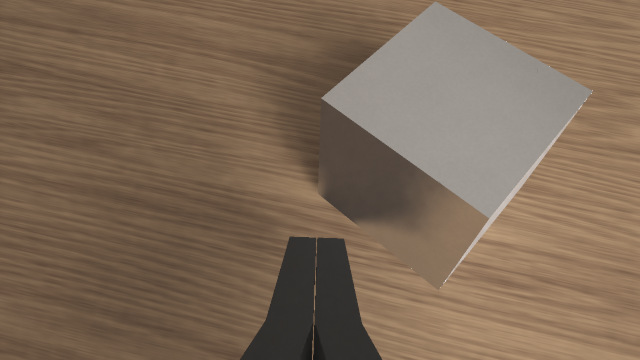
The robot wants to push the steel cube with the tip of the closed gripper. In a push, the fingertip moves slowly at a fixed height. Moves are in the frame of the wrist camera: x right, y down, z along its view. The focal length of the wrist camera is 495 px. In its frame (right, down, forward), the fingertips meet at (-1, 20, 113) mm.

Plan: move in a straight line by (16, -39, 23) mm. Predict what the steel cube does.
It slides, and turns clockwise by about 30° (seen from above).
